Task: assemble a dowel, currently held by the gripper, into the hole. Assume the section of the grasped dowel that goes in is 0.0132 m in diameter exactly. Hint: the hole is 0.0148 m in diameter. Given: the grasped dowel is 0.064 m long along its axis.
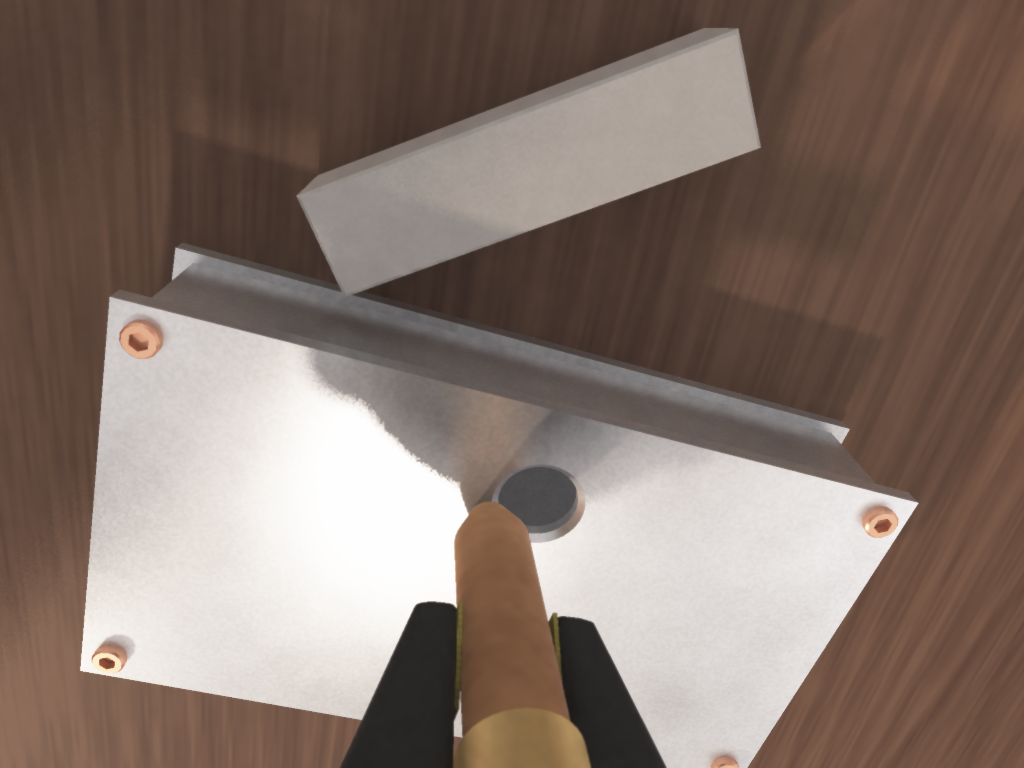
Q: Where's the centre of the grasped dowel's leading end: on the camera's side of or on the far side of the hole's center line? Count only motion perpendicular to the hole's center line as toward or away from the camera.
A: Far side
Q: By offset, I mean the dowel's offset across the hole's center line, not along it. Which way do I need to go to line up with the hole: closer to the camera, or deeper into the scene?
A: Closer to the camera.
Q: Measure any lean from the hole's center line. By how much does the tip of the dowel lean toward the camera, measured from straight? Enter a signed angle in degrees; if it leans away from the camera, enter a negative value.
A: -4°
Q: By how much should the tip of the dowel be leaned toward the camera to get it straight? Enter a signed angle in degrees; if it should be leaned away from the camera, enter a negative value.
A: 4°
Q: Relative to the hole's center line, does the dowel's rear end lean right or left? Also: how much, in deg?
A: Right, 3 degrees
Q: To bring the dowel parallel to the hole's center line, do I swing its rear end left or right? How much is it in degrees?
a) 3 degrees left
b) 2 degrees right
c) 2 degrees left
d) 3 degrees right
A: a
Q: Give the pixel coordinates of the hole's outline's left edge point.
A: [498, 508]
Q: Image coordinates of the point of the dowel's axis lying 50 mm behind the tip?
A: [517, 735]
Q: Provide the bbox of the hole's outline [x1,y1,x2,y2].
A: [498, 470, 578, 537]
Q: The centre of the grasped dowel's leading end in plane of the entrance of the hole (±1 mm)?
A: Yes
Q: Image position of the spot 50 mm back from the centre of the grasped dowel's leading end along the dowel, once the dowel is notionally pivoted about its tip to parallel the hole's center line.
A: [495, 761]
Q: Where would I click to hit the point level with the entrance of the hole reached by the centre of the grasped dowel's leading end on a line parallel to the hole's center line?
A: [488, 517]
